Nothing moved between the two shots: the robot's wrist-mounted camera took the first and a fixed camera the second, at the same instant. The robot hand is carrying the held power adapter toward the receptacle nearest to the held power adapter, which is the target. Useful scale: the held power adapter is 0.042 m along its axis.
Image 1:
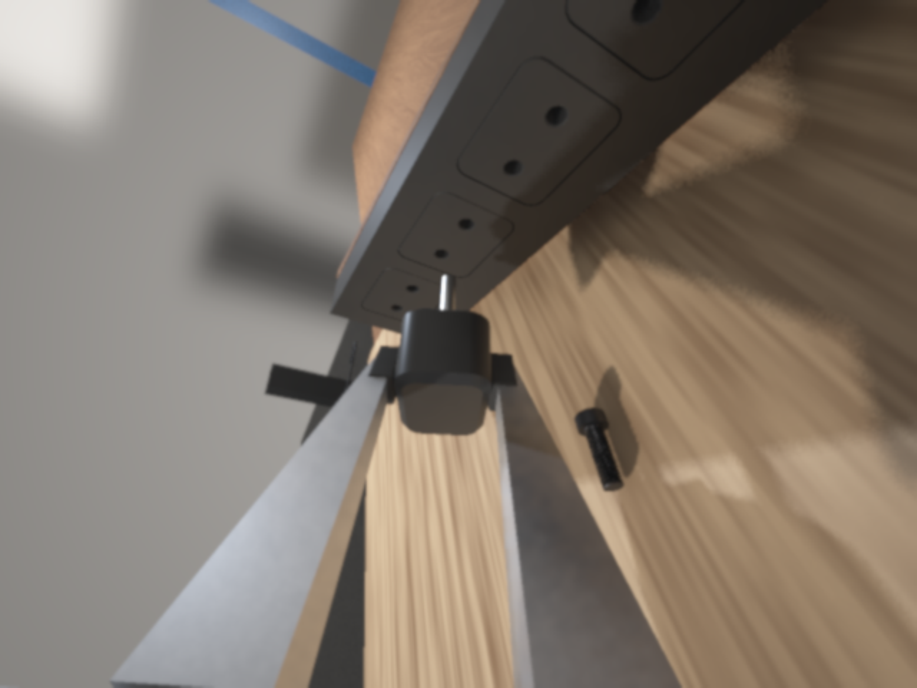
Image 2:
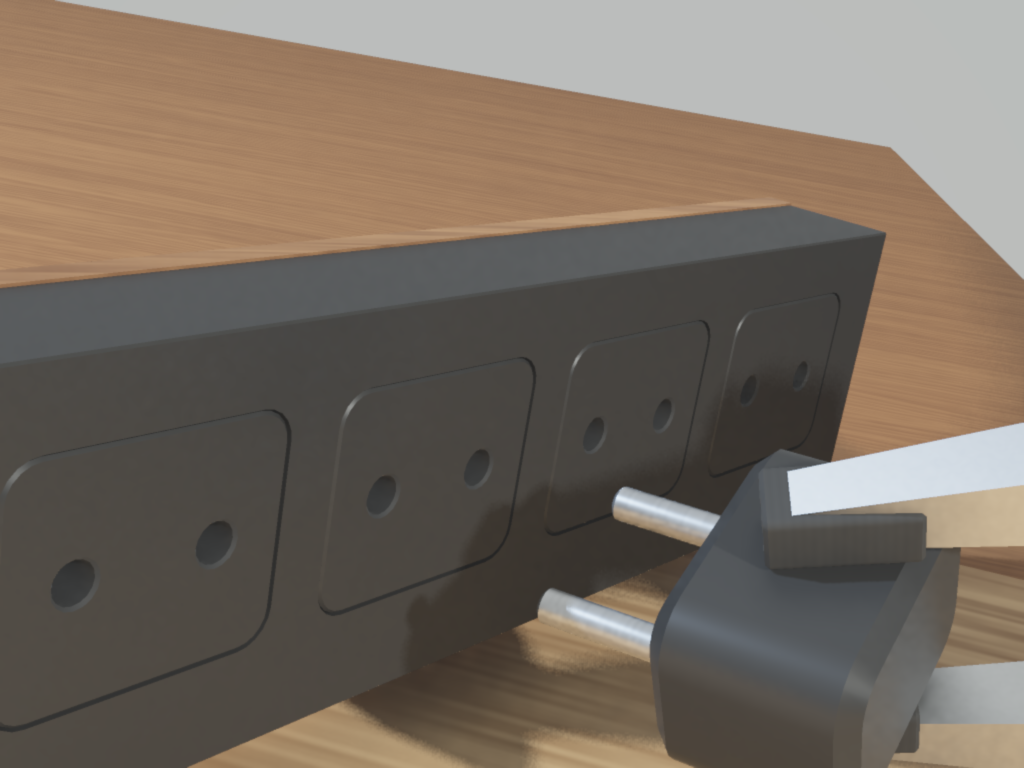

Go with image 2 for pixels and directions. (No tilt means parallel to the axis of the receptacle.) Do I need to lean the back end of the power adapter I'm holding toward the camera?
Yes.
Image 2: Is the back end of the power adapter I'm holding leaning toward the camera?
No.
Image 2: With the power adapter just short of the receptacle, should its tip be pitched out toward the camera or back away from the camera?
Back away from the camera
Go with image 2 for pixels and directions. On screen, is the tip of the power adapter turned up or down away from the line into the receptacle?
down
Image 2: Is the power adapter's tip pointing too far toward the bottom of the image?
Yes
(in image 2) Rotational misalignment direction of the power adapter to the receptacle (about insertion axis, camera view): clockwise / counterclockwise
counterclockwise
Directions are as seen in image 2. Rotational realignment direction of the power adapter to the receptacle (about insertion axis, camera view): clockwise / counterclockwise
clockwise
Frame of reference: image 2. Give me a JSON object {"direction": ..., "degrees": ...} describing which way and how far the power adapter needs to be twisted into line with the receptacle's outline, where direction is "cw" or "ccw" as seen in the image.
{"direction": "cw", "degrees": 27}
